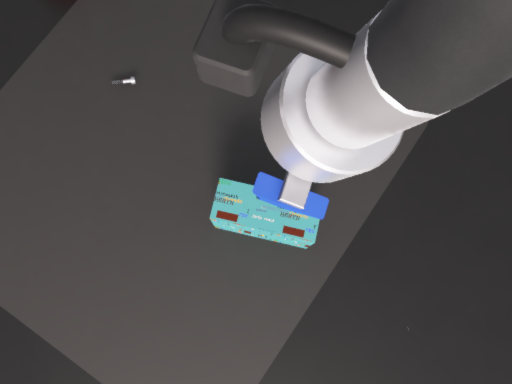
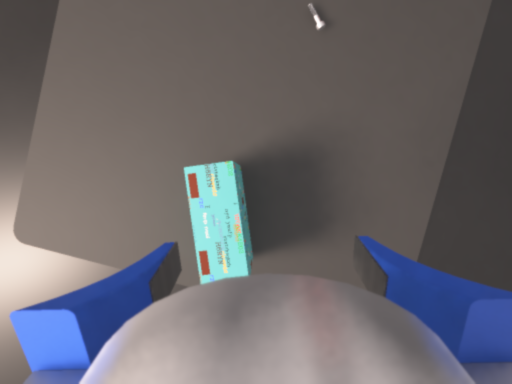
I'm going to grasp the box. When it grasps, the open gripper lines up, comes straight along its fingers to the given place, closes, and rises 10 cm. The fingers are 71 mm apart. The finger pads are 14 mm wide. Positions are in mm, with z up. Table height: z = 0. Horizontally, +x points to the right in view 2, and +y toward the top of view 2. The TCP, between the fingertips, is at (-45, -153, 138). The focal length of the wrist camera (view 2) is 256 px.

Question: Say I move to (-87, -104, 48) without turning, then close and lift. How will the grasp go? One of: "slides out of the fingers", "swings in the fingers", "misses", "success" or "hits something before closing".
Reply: success

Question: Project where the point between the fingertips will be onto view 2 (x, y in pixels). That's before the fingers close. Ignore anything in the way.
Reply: (209, 155)

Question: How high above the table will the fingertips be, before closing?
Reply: 48 mm

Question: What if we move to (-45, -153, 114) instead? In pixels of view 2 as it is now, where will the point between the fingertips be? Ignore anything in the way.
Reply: (265, 239)

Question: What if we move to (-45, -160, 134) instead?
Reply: (265, 267)

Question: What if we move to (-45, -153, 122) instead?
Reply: (265, 243)

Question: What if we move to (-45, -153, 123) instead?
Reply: (265, 244)
